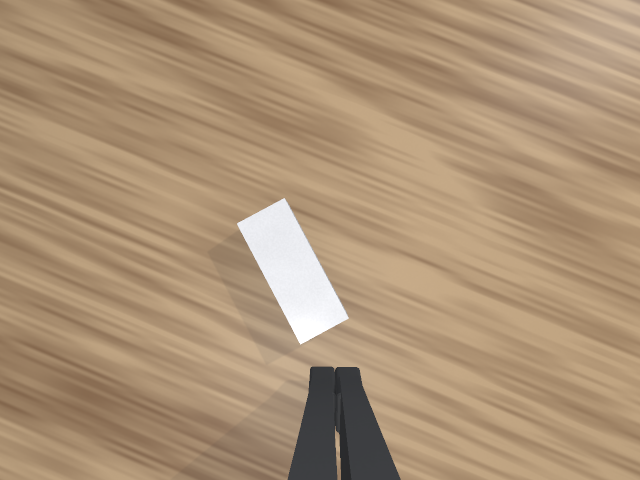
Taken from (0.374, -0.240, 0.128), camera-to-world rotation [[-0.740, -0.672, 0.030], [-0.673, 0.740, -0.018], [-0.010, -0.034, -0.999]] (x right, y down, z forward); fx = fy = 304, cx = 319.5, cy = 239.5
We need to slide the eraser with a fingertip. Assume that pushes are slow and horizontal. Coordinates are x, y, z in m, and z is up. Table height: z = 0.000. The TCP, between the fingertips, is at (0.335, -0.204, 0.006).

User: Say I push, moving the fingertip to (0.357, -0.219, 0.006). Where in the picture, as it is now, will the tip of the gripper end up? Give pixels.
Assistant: (318, 319)

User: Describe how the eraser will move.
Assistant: It slides along with almost no turn.
